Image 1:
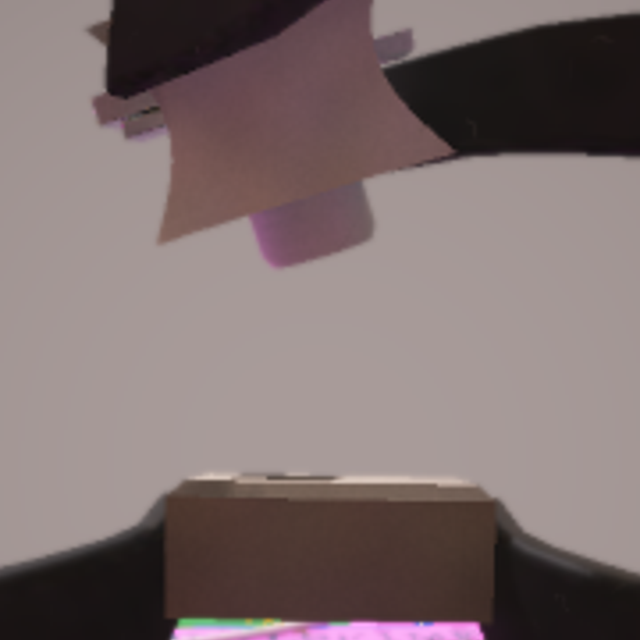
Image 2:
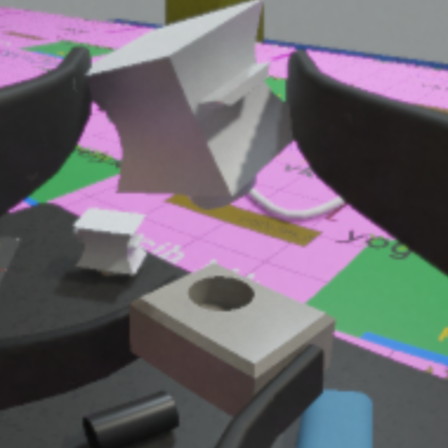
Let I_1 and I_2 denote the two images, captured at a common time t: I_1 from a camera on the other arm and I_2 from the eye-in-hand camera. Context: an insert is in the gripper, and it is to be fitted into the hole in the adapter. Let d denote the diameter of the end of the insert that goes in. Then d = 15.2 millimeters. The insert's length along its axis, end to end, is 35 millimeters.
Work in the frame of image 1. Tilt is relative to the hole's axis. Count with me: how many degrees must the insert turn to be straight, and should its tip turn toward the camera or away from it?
17 degrees, toward the camera.
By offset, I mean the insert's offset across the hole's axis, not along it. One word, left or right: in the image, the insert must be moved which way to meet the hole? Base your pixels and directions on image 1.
left
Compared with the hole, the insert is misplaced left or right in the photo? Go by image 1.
Right
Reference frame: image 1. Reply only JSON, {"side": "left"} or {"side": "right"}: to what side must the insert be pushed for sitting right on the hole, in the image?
{"side": "left"}
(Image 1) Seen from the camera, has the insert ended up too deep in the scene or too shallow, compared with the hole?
Too shallow
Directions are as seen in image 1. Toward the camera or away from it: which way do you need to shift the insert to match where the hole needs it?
Away
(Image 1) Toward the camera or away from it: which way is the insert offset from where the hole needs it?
Toward
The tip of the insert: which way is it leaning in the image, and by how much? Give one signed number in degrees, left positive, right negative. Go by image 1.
-18°
